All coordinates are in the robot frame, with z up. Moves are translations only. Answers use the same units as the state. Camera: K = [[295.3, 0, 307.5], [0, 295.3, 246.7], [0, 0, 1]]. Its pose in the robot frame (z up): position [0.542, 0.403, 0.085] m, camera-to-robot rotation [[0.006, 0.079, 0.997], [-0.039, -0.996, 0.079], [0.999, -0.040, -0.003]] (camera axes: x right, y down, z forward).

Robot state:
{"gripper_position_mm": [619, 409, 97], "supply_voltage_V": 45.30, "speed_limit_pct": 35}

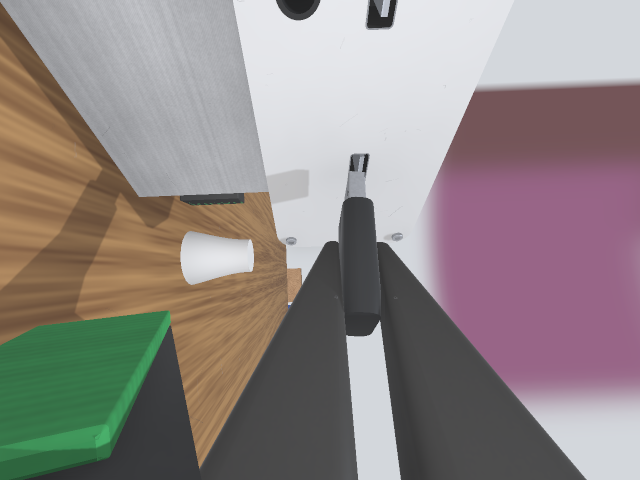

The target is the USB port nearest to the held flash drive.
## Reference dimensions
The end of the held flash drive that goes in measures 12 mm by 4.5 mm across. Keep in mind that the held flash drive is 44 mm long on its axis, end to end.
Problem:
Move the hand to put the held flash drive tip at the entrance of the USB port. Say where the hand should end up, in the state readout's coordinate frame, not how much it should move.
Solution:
[621, 414, 99]
